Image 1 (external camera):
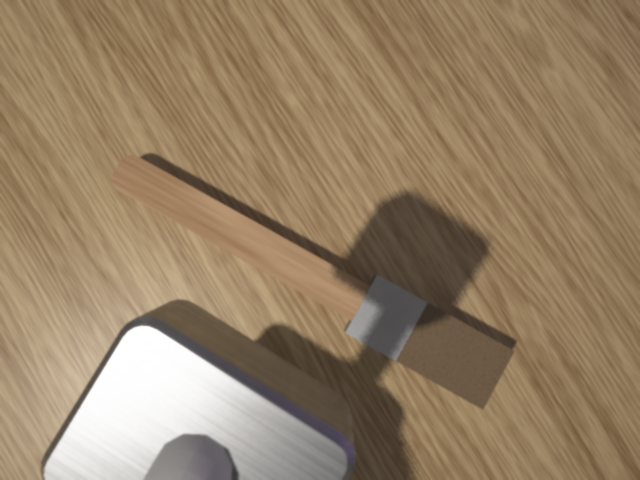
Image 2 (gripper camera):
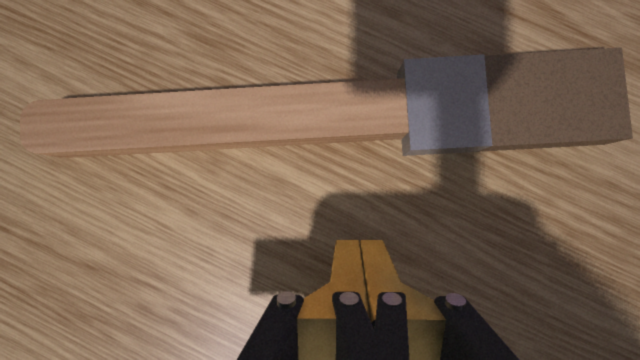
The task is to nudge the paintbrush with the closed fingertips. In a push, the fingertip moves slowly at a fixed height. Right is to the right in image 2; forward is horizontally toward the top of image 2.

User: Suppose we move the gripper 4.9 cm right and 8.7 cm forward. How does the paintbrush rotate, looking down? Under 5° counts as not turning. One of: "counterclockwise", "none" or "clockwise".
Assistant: counterclockwise

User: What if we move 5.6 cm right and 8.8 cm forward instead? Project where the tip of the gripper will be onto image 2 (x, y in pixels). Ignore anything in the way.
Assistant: [519, 7]
